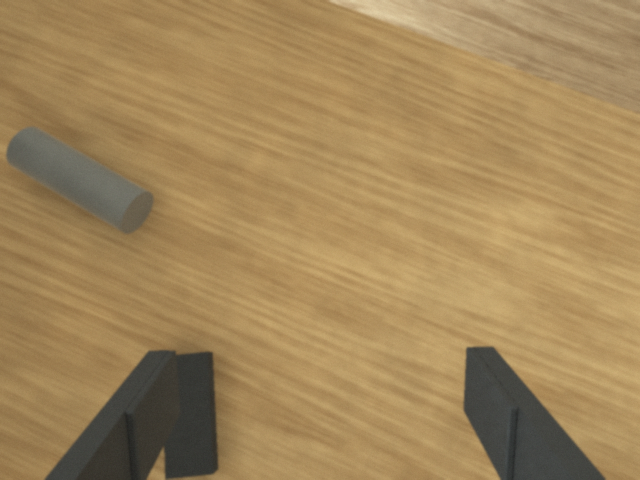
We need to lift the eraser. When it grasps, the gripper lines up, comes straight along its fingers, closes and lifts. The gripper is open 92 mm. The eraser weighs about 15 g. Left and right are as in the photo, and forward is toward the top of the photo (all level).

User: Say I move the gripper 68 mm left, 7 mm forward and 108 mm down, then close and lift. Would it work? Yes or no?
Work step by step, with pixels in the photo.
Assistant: Open fingertips: (108, 361) and (281, 360)
Their height above the table: 9 mm
Way in: clear.
The fingers overlap it by 10 mm from their tips.
Width at the pads: 24 mm
Once gripped, the pads press on it head-on.
Weight: about 15 g
Center of mass: (190, 412)
The pads can hold that.
Answer: Yes

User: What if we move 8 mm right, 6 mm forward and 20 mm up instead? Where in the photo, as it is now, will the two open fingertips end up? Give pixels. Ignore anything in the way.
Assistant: (189, 362) and (512, 358)

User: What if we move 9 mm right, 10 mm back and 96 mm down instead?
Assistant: (246, 396) and (430, 394)

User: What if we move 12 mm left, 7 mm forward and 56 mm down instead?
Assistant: (188, 361) and (400, 359)

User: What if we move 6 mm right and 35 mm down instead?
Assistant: (218, 378) and (454, 376)

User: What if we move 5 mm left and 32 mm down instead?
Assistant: (188, 379) and (428, 376)

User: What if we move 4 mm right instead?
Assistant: (189, 382) and (475, 378)

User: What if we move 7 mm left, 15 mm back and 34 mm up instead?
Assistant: (106, 447) and (476, 443)

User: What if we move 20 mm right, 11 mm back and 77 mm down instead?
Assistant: (266, 400) and (464, 398)
